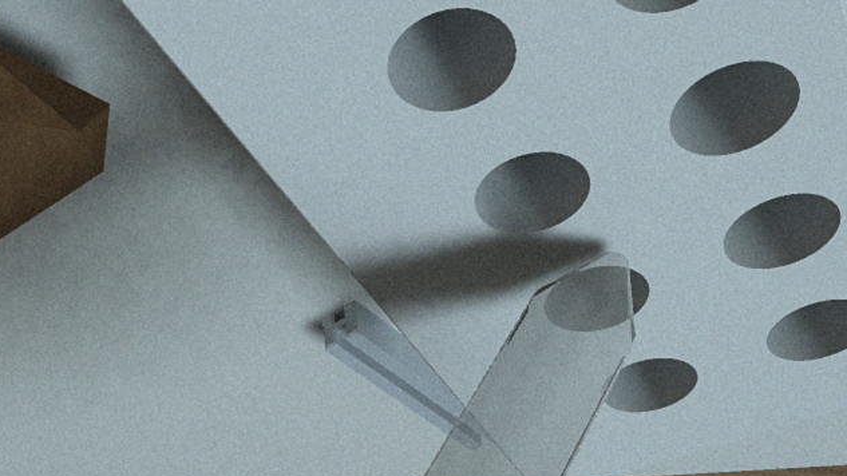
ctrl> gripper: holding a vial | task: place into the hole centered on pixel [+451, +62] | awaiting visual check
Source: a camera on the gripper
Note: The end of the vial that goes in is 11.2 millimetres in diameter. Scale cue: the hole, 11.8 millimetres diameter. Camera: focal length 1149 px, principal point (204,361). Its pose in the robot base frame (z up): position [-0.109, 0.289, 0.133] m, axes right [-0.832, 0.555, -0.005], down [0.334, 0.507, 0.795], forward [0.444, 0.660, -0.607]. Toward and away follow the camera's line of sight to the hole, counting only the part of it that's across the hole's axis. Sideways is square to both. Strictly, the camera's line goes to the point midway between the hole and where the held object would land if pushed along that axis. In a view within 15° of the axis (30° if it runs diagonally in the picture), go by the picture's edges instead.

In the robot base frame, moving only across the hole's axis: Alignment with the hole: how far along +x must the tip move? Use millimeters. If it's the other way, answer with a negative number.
4.4
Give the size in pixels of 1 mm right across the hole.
11.2
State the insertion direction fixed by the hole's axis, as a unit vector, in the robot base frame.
[0.00, 0.00, -1.00]
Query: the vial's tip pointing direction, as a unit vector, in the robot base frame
[-0.45, 0.28, -0.85]
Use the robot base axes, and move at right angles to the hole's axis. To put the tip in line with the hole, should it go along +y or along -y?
-y
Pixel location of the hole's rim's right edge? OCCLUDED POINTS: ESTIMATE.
(515,42)
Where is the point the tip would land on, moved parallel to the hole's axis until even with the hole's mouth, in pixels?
(610,243)
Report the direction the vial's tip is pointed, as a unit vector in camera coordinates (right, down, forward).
[0.54, -0.68, 0.50]
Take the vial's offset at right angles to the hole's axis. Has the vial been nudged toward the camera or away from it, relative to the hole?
Away from it
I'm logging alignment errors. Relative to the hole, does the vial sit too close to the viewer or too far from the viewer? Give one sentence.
It sits too far from the viewer.
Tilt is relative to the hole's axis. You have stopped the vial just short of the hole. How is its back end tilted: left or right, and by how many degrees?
Left, 30°
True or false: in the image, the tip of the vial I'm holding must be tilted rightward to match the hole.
False
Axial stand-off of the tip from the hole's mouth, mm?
2.6 mm
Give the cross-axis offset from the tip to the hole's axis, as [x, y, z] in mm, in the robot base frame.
[4.4, -32.1, 0.0]
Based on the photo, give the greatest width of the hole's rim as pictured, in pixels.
132
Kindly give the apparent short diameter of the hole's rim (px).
99
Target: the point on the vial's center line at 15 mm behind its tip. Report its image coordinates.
(562,355)
